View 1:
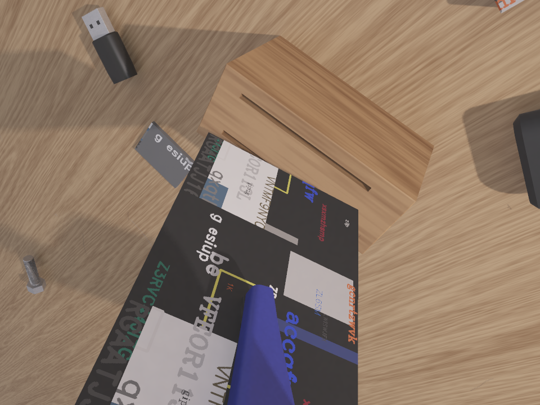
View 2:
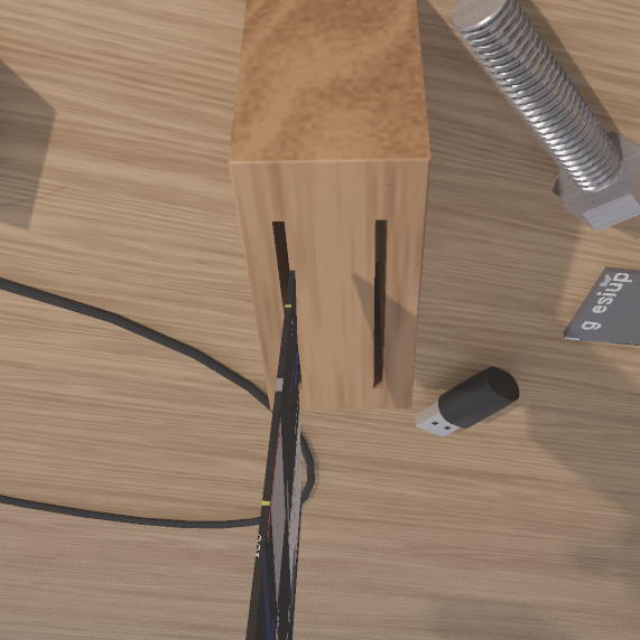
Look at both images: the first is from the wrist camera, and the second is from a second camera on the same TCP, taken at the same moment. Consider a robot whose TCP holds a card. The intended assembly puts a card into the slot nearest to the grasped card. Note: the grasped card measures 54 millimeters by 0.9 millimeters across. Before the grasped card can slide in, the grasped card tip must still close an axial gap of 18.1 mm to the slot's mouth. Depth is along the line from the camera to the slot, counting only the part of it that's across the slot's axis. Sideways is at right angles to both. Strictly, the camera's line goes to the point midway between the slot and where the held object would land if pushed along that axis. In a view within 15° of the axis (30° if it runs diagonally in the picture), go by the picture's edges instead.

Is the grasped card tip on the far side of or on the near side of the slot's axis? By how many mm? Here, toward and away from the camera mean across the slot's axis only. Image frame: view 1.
2 mm to the far side

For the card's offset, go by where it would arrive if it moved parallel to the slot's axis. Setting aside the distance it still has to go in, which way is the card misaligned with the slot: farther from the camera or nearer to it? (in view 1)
Farther

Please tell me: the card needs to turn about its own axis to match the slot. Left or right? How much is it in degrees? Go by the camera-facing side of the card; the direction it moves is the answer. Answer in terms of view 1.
1° left

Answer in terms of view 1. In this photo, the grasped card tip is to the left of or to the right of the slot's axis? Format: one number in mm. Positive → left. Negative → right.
-2

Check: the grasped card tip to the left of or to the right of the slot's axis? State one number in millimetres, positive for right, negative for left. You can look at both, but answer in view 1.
2

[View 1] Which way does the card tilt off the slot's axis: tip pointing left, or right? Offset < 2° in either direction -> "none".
Left

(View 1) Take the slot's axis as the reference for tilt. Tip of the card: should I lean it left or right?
Right.

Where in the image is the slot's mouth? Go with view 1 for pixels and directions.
[304, 142]

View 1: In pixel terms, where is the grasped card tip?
[285, 172]

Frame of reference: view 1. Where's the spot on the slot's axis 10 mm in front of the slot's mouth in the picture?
[293, 154]

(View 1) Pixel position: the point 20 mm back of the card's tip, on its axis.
[276, 214]

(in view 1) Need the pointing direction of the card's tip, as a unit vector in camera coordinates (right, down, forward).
[0.15, -0.64, 0.75]

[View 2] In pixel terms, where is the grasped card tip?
[296, 395]

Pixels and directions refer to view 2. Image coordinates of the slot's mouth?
[289, 316]

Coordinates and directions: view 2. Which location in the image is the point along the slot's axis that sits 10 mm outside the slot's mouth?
[287, 361]

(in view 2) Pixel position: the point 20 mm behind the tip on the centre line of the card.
[288, 483]

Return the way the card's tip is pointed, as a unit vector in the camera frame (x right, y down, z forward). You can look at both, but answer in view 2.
[0.02, -0.54, 0.84]

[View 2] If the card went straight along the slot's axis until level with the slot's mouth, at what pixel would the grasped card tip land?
[299, 310]

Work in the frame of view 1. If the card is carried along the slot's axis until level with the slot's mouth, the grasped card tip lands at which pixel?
[305, 149]

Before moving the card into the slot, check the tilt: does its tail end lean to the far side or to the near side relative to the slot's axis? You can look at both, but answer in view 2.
Near side
